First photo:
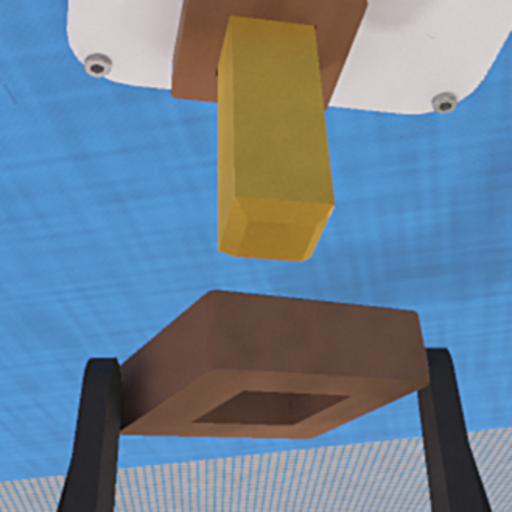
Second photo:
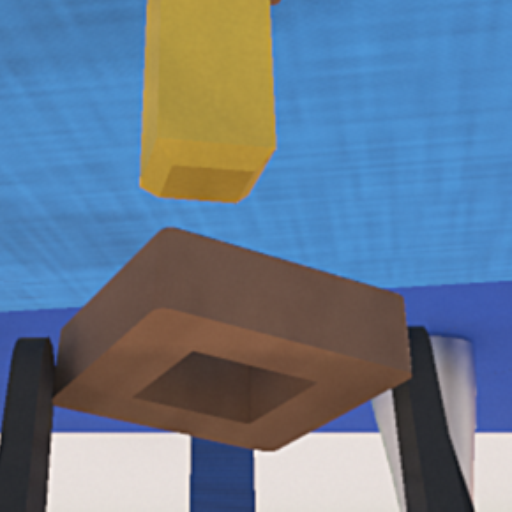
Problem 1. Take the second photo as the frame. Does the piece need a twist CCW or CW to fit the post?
It needs a 16° twist CCW.
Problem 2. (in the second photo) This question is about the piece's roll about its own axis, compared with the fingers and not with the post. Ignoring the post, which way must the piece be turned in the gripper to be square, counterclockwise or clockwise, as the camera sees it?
It must be turned counterclockwise in the gripper.
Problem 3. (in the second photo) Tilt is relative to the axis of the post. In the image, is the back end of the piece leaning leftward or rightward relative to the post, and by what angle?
Leftward, 3°
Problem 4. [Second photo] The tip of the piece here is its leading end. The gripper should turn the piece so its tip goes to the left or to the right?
So the tip goes to the left.
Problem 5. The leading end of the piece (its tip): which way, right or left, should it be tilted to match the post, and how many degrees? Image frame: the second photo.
Left, 3°
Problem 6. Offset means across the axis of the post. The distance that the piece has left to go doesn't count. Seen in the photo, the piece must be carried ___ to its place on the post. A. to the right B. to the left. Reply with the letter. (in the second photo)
B
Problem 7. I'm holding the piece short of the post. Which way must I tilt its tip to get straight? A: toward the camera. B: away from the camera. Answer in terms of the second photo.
A
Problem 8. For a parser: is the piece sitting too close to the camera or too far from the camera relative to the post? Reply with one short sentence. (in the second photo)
It is too far from the camera.
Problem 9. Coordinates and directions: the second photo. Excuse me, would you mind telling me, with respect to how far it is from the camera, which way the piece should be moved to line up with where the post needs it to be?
Nearer the camera
